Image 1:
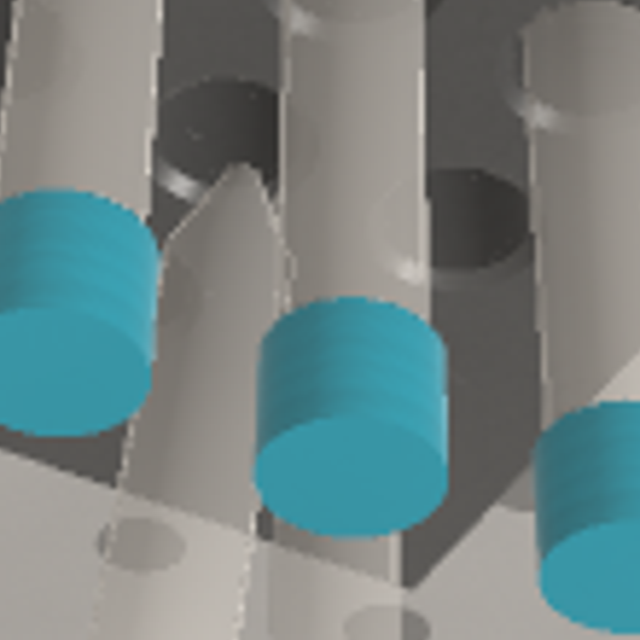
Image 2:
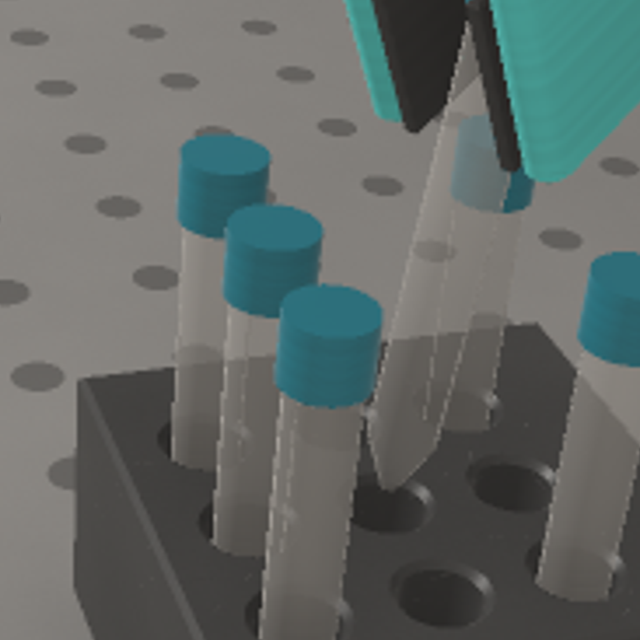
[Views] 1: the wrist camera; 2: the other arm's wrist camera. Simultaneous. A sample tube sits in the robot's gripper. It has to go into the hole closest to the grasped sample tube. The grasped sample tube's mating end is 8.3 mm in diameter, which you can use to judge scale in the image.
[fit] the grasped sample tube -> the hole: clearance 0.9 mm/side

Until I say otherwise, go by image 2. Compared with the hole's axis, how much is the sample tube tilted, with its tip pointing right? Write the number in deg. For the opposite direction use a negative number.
-6
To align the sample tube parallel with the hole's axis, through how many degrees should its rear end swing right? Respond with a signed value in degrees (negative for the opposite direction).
-6
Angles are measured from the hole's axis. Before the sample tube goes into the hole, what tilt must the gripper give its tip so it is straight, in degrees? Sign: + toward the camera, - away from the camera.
+2°
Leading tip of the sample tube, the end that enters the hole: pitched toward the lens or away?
Away
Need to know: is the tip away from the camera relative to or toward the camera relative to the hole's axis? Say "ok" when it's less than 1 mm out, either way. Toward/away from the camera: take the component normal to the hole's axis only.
Away
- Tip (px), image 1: (243, 174)
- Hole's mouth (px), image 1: (228, 144)
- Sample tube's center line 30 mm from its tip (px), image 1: (177, 557)
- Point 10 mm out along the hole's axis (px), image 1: (223, 258)
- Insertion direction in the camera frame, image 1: [0.07, -0.68, 0.73]
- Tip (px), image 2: (389, 485)
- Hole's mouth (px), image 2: (385, 502)
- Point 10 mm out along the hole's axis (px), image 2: (395, 433)
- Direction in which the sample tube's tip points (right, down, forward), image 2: [-0.20, 0.80, 0.56]
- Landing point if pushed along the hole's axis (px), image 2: (387, 493)
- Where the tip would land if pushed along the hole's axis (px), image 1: (243, 160)
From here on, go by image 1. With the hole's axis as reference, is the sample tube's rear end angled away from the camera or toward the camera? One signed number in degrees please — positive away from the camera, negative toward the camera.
2
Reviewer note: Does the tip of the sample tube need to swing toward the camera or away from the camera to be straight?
The tip needs to swing 2° away from the camera.
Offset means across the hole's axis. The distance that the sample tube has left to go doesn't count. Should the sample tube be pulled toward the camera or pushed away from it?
pulled
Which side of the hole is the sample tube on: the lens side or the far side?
the far side
